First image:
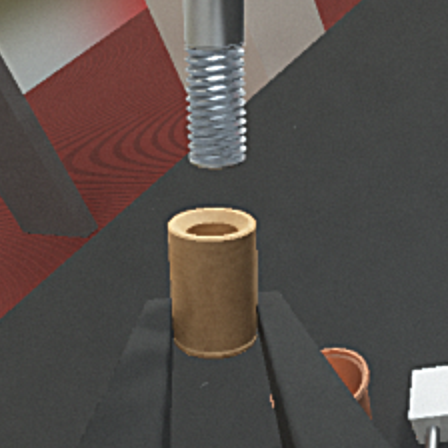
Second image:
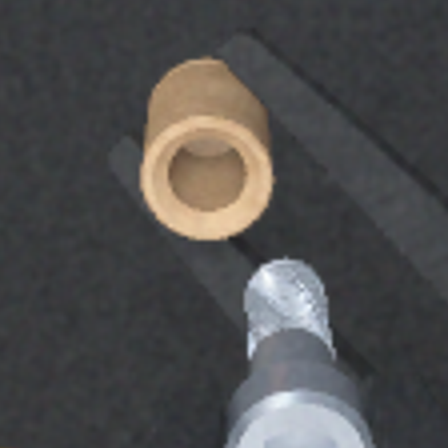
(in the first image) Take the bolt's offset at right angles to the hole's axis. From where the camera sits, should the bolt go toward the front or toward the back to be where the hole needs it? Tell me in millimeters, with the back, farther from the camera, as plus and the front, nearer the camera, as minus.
+13.2 mm

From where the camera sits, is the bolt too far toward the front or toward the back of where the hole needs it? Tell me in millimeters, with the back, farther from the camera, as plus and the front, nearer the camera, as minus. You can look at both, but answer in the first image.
-13.2 mm

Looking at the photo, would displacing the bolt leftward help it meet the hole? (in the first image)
Yes
